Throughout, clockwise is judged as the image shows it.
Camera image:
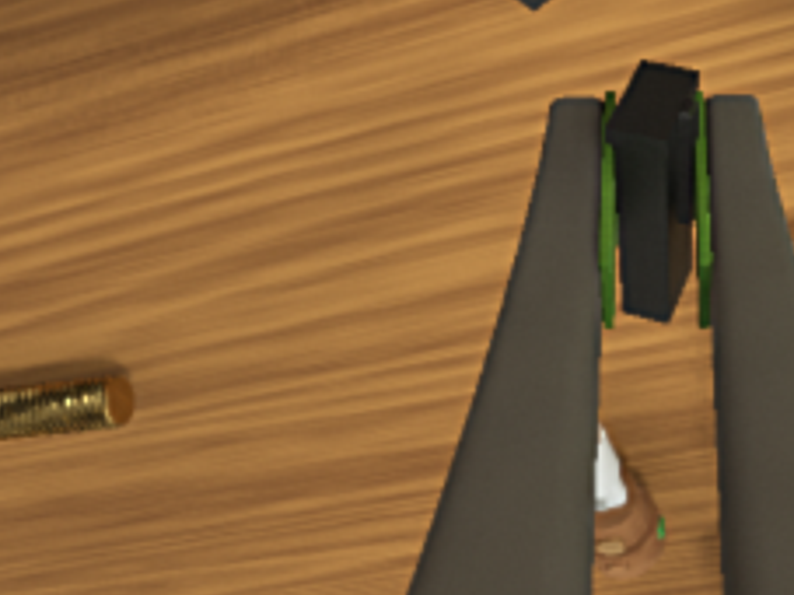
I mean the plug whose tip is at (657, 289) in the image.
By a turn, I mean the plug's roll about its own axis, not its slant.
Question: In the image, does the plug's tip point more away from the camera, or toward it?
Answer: Away
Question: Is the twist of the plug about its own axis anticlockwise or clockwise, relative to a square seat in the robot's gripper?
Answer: Clockwise
